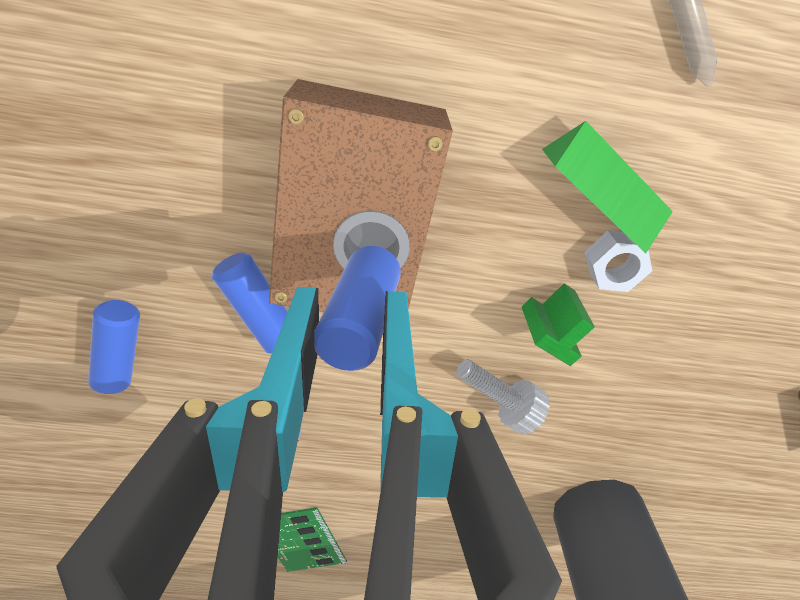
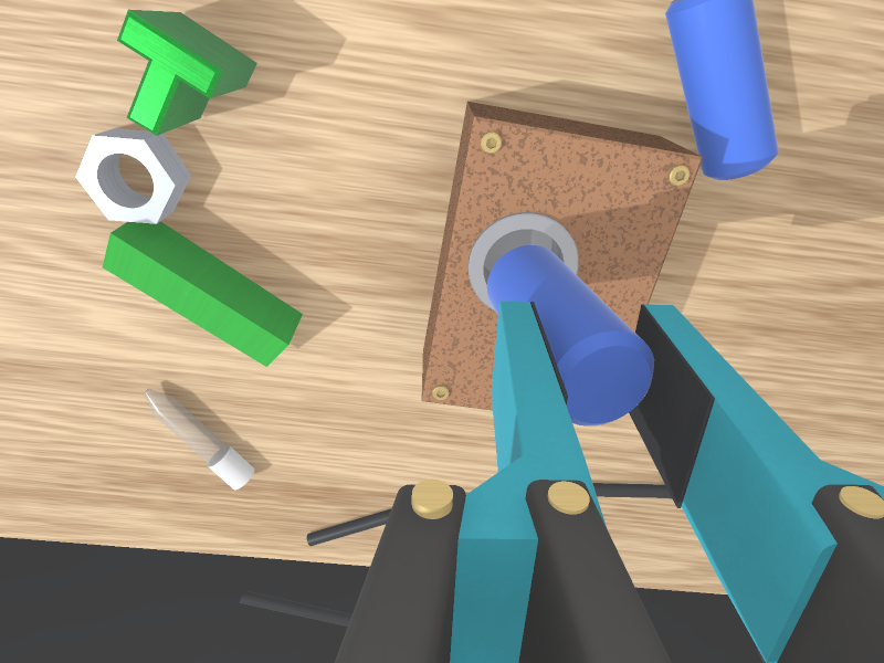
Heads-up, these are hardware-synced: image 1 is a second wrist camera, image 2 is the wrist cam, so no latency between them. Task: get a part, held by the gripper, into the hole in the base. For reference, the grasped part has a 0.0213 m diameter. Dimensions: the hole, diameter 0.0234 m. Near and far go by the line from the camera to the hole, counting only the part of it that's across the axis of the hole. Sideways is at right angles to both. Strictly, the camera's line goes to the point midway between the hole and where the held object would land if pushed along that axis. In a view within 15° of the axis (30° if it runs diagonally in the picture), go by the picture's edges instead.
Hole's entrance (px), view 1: (371, 247)
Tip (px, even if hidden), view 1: (375, 267)
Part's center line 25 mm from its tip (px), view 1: (361, 301)
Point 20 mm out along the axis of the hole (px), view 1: (369, 271)
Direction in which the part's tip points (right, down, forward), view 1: [0.15, -0.55, 0.82]
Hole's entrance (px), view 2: (523, 268)
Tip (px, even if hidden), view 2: (523, 280)
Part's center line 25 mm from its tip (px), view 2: (556, 321)
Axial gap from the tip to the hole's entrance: 13.3 mm
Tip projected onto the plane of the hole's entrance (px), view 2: (517, 262)
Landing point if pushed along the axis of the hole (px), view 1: (376, 251)
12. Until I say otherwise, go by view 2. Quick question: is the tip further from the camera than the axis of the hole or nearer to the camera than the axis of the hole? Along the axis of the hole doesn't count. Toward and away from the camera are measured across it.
Nearer
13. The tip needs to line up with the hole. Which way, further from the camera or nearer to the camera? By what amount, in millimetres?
Further, 2.3 mm
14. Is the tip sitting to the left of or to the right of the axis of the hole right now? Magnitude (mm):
Left, 1.1 mm
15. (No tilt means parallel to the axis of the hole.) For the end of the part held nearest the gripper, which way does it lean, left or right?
right
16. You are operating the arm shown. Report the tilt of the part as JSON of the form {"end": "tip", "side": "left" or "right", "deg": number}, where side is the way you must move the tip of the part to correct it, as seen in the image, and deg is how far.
{"end": "tip", "side": "right", "deg": 9}
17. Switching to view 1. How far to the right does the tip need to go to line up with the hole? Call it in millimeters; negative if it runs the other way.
-2.1
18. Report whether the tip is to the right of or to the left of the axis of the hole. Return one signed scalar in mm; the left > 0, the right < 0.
-2.1
